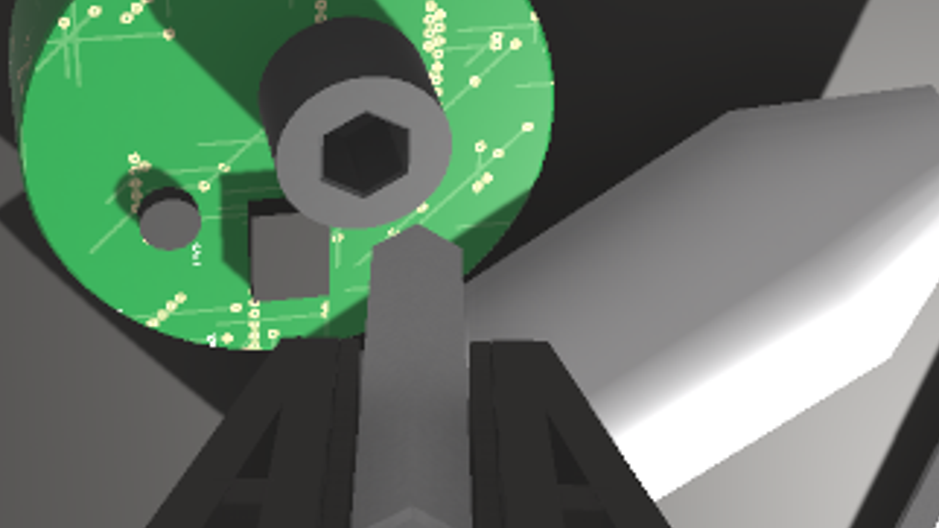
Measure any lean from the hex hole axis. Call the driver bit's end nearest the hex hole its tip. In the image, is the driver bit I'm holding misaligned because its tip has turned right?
Yes
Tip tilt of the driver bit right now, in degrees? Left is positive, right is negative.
-7°
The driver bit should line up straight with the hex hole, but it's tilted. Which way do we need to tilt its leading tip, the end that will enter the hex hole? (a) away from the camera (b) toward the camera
b
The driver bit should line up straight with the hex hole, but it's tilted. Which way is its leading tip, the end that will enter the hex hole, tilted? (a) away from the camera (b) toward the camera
a
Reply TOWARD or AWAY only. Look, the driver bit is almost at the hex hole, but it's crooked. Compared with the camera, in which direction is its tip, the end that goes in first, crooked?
AWAY
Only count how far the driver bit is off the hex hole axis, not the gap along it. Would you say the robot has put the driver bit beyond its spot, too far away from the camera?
No
